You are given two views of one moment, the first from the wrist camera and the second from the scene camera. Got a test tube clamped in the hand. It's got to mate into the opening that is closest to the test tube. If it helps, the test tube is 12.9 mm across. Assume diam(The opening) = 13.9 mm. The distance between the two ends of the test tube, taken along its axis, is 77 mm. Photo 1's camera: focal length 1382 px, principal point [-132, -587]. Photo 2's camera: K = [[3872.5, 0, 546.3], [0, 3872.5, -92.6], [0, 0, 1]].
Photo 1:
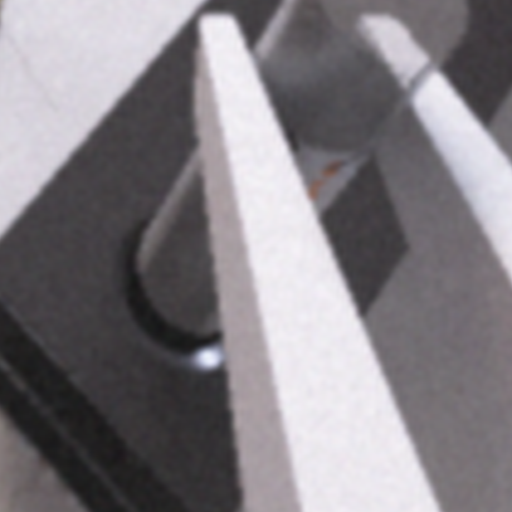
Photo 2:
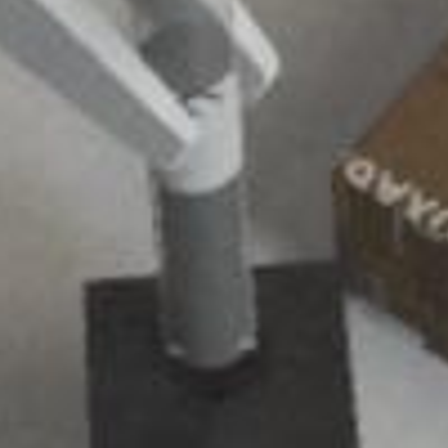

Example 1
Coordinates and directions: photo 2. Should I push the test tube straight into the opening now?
Yes. It's lined up and straight, so slide it straight in.
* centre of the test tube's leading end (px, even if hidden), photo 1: [190, 275]
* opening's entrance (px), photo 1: [180, 288]
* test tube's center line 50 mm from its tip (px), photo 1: [303, 112]
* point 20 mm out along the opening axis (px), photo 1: [217, 234]
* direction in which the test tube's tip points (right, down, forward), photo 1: [-0.07, 0.74, 0.67]
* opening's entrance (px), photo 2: [212, 358]
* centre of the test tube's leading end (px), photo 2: [210, 334]
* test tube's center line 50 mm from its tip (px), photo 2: [189, 96]
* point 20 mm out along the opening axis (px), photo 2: [204, 268]
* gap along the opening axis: 5 mm
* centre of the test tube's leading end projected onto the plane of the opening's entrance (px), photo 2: [212, 358]
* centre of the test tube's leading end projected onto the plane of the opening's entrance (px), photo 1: [180, 288]
